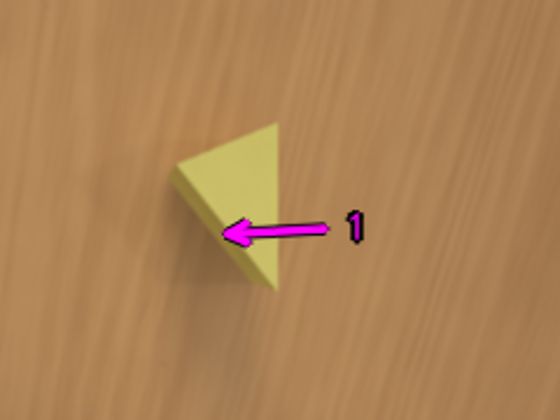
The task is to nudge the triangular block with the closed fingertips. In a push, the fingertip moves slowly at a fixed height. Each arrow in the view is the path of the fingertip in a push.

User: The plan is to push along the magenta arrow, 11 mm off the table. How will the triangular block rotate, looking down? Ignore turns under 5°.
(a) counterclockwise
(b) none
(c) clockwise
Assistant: c
